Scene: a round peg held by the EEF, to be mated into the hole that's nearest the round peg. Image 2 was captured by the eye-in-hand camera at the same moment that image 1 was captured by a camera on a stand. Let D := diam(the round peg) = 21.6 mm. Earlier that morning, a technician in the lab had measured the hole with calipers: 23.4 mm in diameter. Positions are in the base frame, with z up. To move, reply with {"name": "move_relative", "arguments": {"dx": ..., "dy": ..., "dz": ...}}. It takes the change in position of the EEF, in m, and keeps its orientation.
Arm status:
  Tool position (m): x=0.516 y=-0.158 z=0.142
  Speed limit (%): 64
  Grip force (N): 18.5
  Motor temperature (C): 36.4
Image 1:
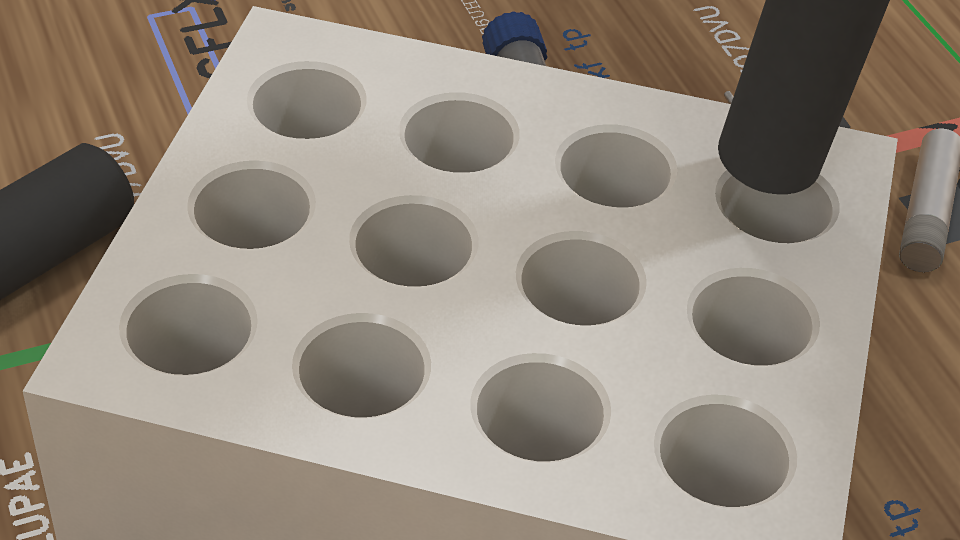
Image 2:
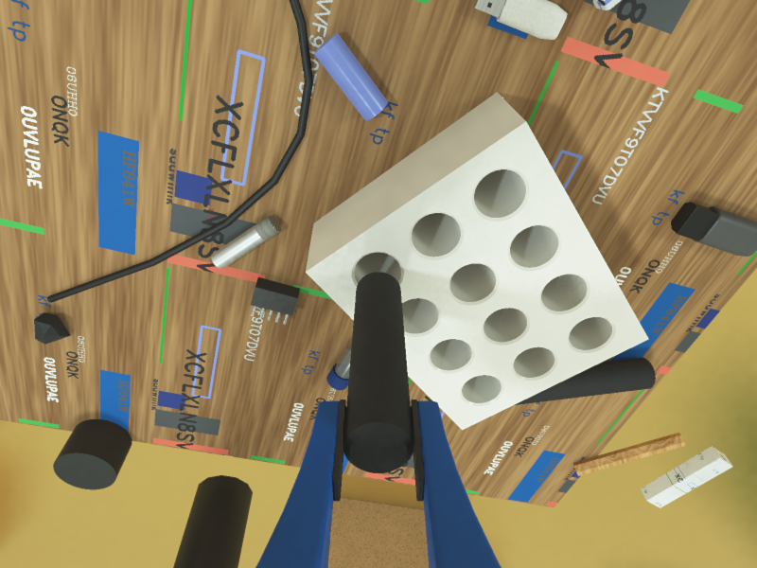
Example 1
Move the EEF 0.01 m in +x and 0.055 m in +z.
{"name": "move_relative", "arguments": {"dx": 0.010, "dy": 0.000, "dz": 0.055}}
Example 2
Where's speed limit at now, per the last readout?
64%
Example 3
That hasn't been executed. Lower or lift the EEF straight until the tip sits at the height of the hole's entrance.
{"name": "move_relative", "arguments": {"dx": 0.000, "dy": 0.000, "dz": -0.007}}
